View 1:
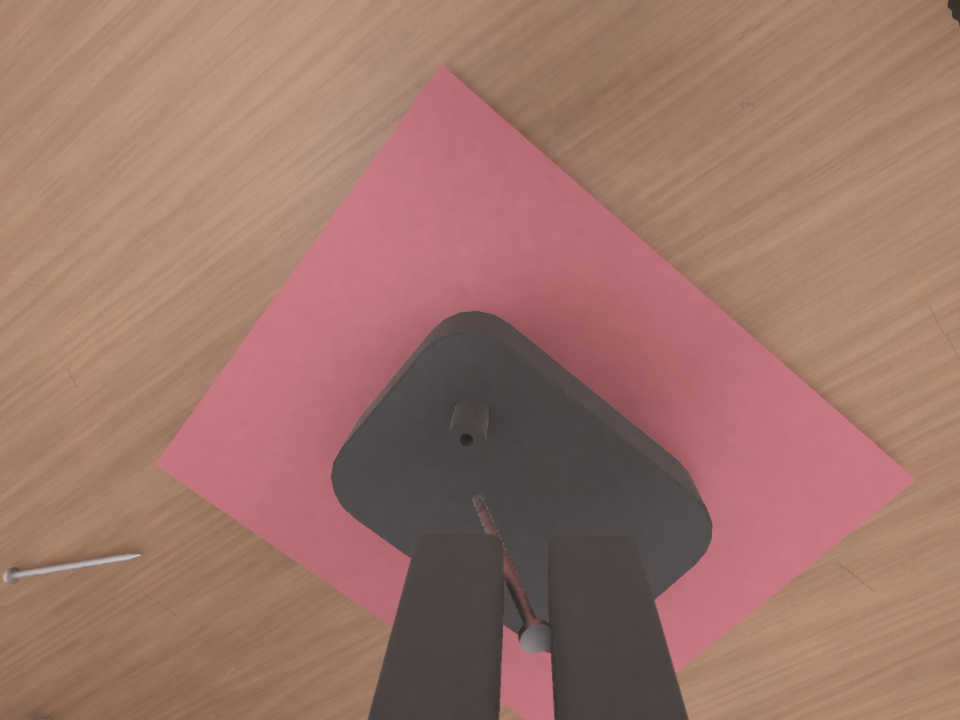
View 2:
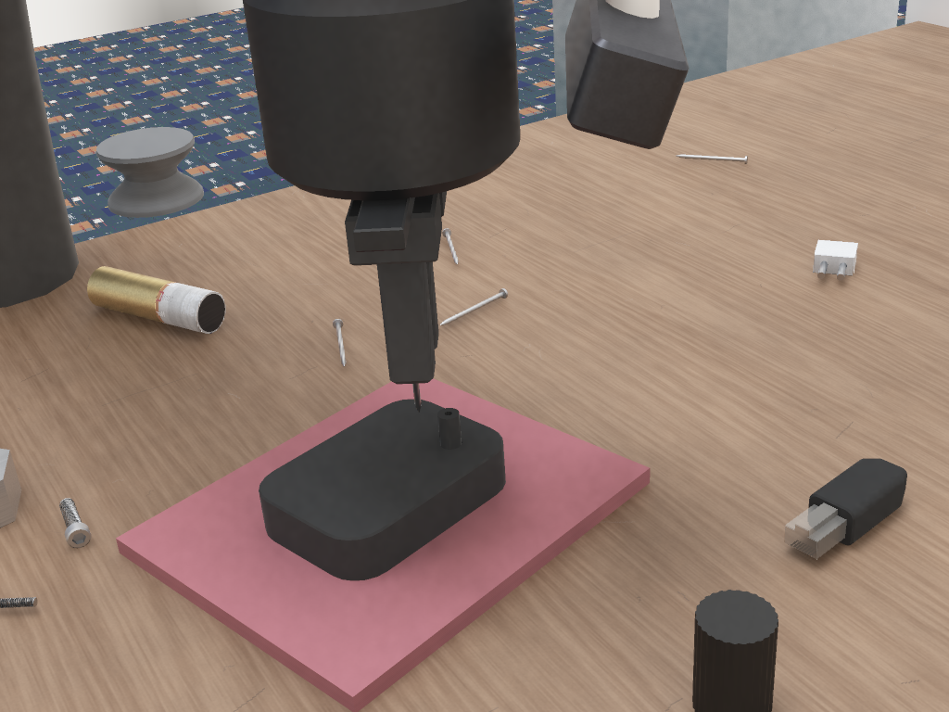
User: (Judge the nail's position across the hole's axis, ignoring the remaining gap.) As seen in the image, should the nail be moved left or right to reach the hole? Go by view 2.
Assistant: Right
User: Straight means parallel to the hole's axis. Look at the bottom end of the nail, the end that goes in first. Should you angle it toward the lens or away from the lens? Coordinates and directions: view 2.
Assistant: toward
